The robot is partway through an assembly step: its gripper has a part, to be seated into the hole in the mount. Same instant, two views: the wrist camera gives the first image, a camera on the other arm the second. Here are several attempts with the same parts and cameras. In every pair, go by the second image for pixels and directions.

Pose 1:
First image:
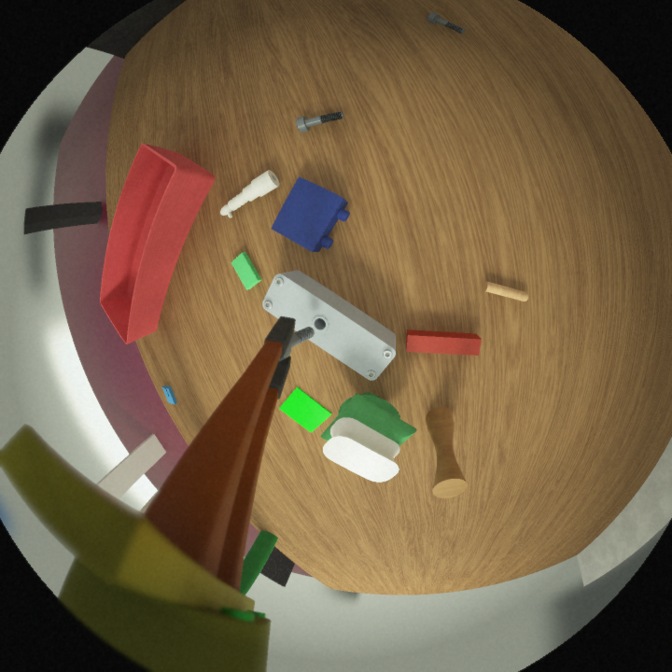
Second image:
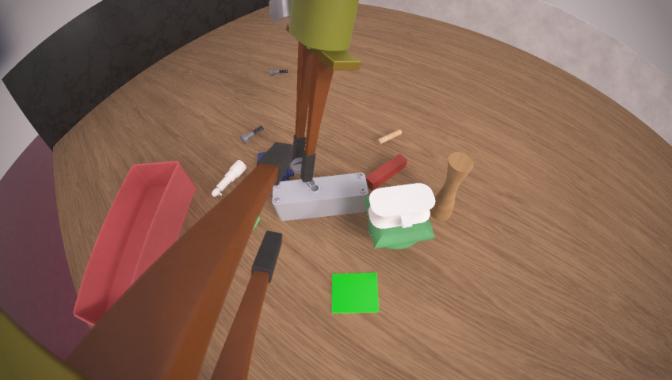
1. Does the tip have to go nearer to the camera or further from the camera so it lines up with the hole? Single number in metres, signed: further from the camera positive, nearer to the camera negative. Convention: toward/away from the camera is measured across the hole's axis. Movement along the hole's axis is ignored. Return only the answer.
+0.0035
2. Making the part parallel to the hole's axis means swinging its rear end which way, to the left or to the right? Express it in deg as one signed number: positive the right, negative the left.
+13
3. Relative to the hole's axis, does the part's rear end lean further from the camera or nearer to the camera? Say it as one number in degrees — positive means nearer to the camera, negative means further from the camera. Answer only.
+3
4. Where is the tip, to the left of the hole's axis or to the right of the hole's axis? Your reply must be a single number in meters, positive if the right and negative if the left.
-0.0023
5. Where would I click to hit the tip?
(311, 184)
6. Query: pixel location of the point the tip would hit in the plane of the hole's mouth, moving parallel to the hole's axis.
(313, 191)
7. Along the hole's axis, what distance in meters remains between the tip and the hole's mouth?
0.0118 m

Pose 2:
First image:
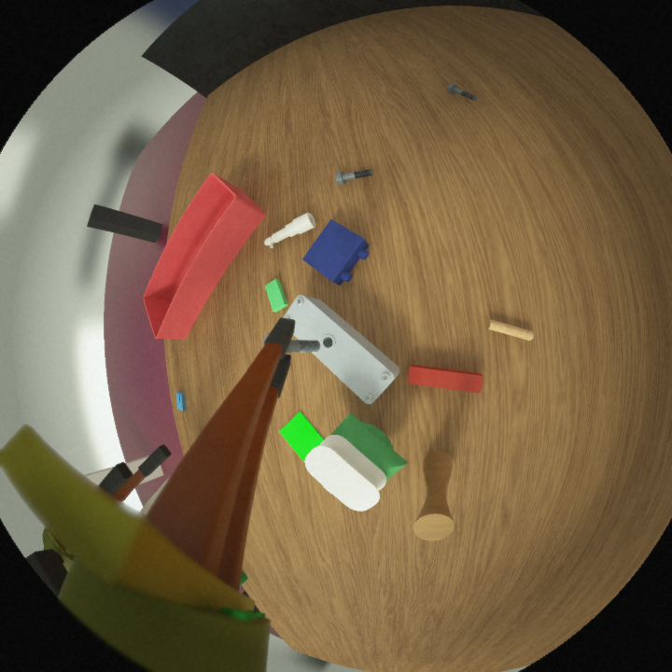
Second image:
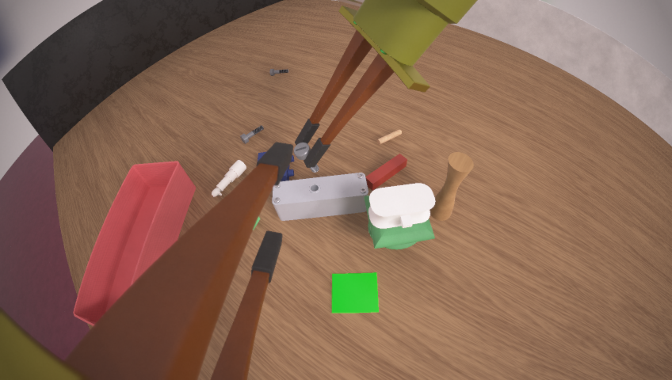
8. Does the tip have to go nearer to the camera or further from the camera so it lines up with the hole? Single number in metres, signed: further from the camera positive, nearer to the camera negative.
-0.0013
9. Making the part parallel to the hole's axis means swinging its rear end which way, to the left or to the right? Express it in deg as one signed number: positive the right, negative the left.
+15
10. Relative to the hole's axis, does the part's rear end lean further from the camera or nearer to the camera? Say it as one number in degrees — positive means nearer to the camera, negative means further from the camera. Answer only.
+8
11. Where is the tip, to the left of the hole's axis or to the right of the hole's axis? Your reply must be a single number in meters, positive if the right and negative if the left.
+0.0048
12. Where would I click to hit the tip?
(315, 169)
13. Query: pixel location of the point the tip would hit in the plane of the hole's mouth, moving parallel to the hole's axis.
(318, 186)
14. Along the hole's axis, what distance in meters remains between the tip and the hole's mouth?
0.0283 m

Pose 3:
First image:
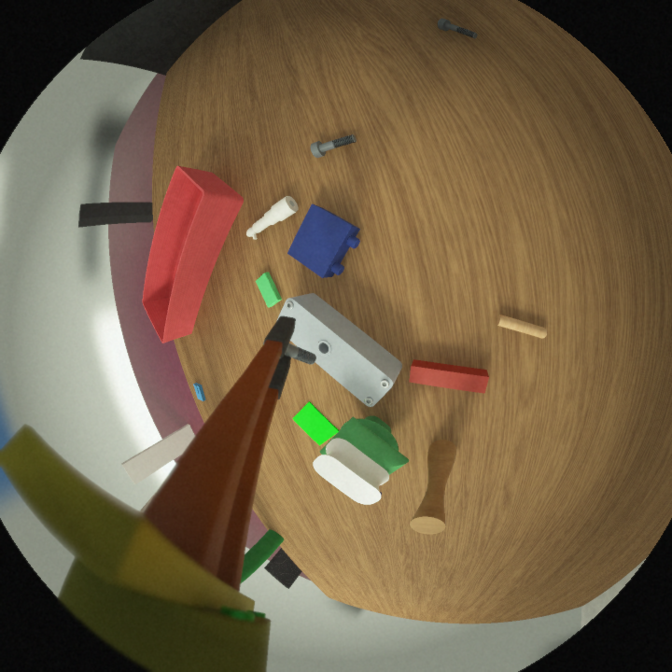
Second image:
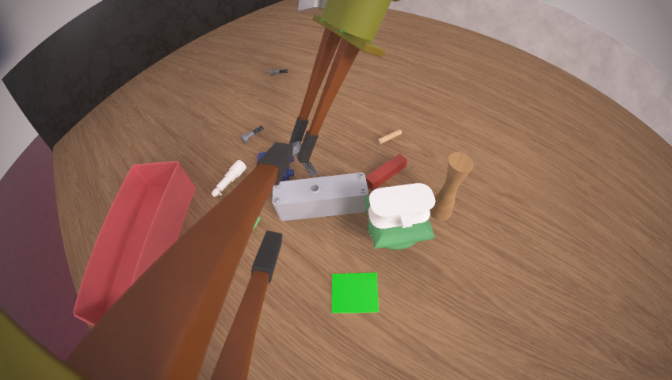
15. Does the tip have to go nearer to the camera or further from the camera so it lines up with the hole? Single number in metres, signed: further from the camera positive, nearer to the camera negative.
-0.0009
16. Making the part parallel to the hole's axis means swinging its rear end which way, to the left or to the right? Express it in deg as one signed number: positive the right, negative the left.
+23
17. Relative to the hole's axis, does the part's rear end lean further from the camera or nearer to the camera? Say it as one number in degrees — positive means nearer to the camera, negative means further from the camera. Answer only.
-26
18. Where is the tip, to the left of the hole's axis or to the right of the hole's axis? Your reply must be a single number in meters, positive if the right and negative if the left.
+0.0027
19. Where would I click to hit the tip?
(314, 174)
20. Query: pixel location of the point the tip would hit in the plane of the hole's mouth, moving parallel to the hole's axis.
(316, 186)
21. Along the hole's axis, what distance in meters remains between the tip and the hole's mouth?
0.0214 m

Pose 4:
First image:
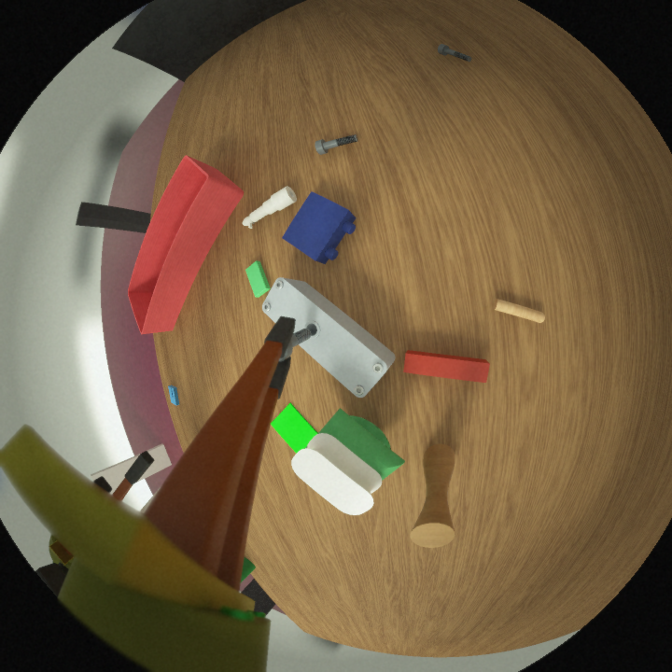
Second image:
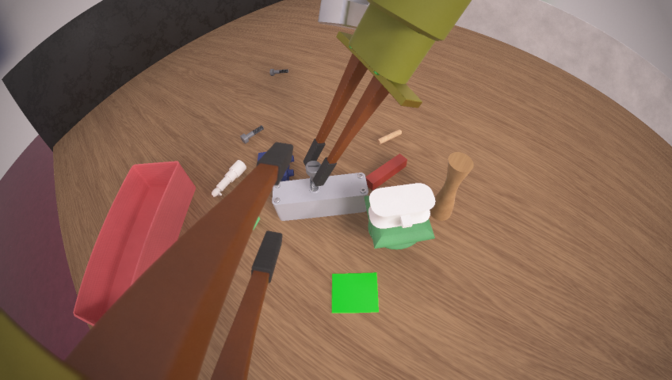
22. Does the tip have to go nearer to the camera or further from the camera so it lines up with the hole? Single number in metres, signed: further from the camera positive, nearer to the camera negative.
+0.0031
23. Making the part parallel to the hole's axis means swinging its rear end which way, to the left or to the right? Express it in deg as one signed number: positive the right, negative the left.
-6
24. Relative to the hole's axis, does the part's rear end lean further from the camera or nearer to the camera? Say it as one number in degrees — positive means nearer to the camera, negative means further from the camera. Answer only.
+5
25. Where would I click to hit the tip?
(314, 188)
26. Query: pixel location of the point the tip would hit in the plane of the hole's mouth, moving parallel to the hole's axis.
(314, 190)
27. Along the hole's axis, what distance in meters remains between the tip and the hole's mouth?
0.0042 m

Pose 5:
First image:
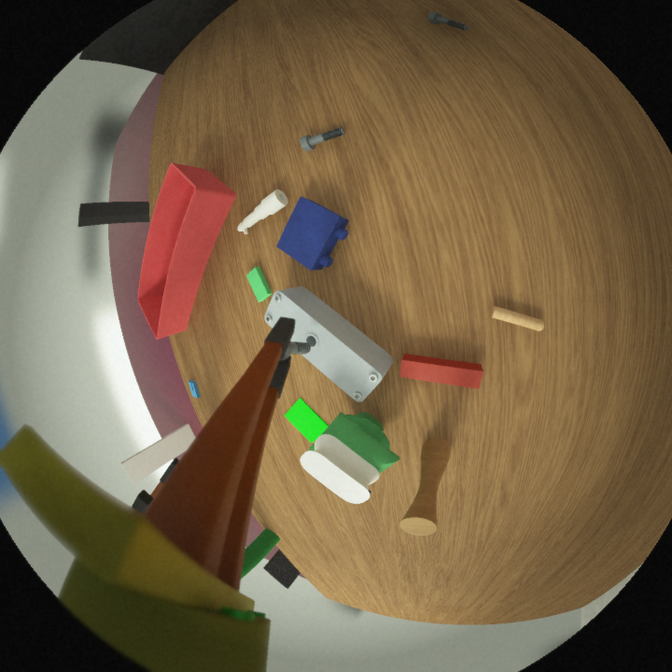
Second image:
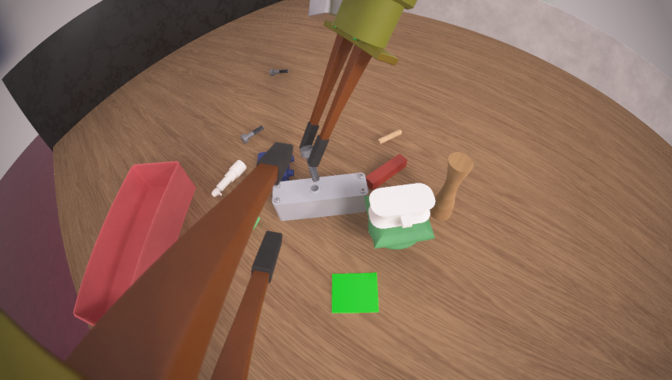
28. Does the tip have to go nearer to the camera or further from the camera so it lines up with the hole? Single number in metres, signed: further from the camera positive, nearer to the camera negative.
-0.0006
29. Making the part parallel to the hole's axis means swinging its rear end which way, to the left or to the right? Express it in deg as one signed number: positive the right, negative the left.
+4
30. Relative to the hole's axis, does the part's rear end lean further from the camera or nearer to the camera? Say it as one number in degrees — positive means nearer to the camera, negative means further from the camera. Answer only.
-19
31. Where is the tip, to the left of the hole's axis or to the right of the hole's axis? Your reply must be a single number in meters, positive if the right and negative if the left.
+0.0035
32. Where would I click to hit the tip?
(316, 180)
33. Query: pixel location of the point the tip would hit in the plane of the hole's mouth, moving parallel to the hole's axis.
(317, 187)
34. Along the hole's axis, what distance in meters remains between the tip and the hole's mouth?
0.0121 m

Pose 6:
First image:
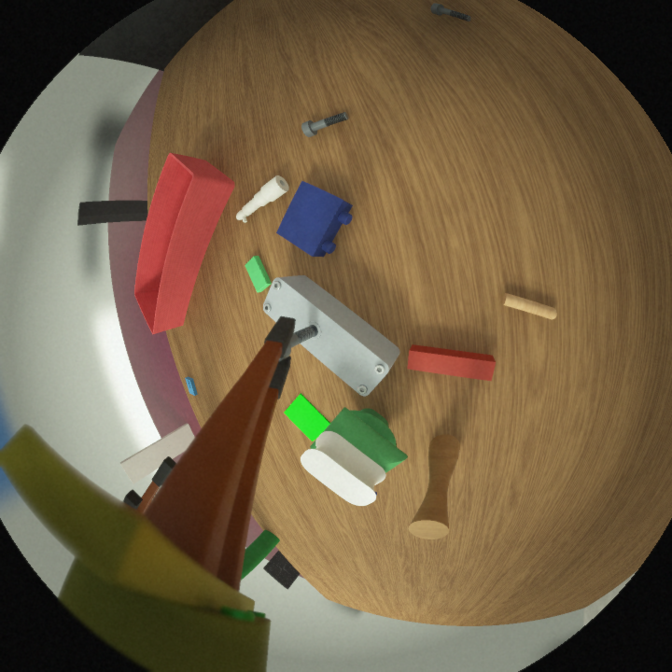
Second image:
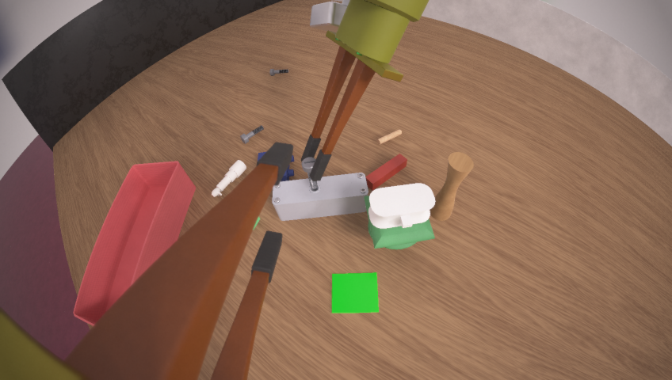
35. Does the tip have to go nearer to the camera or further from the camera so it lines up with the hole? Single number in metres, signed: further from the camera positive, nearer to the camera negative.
0.0000
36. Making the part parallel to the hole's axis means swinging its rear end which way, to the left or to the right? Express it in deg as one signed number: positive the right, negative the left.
0
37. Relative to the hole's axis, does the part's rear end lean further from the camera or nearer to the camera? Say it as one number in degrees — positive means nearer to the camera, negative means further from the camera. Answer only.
0
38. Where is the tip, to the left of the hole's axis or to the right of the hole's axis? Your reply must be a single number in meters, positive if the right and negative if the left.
0.0000
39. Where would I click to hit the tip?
(314, 186)
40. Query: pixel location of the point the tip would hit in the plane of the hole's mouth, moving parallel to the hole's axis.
(314, 188)
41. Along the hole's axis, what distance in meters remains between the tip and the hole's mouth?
0.0036 m
